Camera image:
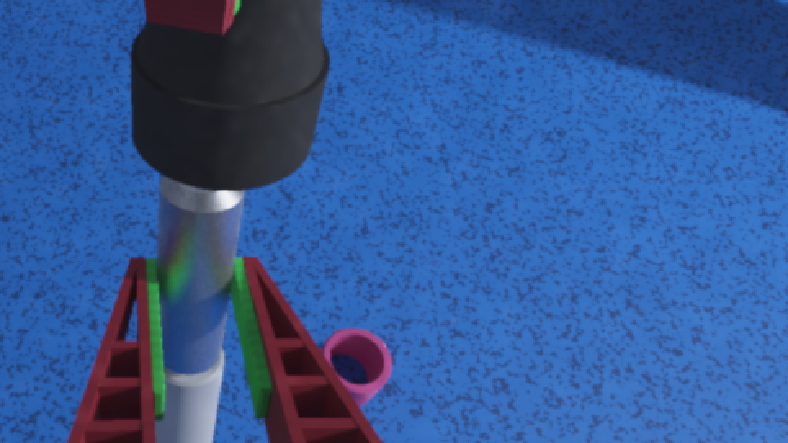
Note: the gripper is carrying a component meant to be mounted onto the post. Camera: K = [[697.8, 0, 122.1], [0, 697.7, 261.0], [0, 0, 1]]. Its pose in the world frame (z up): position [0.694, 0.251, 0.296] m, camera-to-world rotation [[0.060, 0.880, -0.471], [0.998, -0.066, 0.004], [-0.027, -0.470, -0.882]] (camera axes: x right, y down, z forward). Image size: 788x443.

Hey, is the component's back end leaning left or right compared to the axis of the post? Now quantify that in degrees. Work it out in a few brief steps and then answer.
Leading end at (220, 134)
10 mm back along its center line: (229, 53)
If it were straight, that would be at (229, 50)
The difference has a component of 0.1 px left
At about 10.02 px/mm, that's 0.1 / 10.02 = 0.0 mm
Its back end leans asin(0.0 / 10) = 0° that way
=> 0°
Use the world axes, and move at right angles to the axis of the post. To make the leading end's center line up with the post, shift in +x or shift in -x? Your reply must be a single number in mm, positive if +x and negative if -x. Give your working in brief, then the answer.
Move right ≈ -1.7 mm, along [0.20, 0.98, 0.02]
Move away from the camera ≈ 18.9 mm, along [-0.93, 0.19, -0.30]
x: -1.7 × 0.2 + 18.9 × -0.93 = -17.9 mm
=> -17.9
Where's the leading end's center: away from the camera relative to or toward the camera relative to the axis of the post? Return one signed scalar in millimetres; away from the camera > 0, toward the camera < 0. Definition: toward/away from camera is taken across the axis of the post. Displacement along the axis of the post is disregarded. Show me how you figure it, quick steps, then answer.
Leading end at (220, 134), post at (202, 174)
Gap along the axis ≈ 19.9 mm
Pushed straight on, it lands at (206, 262)
Its miss has a component of 87.2 px toward the camera
Scale that way ≈ 4.62 px/mm
Offset = 87.2 / 4.62 = 18.9 mm
=> -18.9
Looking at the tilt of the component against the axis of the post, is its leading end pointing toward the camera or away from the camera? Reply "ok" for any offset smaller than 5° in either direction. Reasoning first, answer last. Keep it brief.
Leading end at (220, 134)
10 mm back along its center line: (229, 53)
If it were straight, that would be at (229, 50)
The difference has a component of 2.2 px toward the camera
At about 4.79 px/mm, that's 2.2 / 4.79 = 0.5 mm
Its back end leans asin(0.5 / 10) = 3° that way, so its leading end points away from the camera
=> ok
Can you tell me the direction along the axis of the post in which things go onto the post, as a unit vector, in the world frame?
[0.30, -0.04, -0.95]
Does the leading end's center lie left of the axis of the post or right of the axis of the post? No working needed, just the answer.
Right
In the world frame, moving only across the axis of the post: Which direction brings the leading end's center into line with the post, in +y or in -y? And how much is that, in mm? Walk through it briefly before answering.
Move right ≈ -1.7 mm, along [0.20, 0.98, 0.02]
Move away from the camera ≈ 18.9 mm, along [-0.93, 0.19, -0.30]
y: -1.7 × 0.98 + 18.9 × 0.19 = 1.9 mm
=> 1.9 mm +y
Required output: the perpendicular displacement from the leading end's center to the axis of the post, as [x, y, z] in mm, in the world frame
[-17.9, 2.0, -5.7]
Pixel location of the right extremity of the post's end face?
(233, 176)
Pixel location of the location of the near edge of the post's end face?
(200, 192)
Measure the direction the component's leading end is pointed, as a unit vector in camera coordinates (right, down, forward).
[0.02, 0.68, 0.73]
